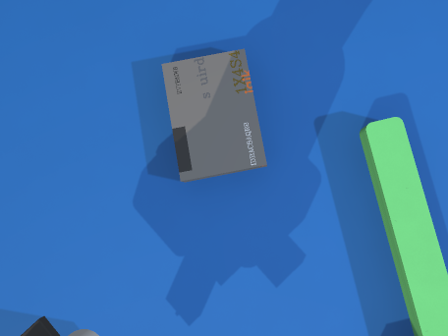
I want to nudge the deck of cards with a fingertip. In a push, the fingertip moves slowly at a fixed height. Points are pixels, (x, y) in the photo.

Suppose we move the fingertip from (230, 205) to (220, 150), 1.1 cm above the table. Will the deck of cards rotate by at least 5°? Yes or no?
No
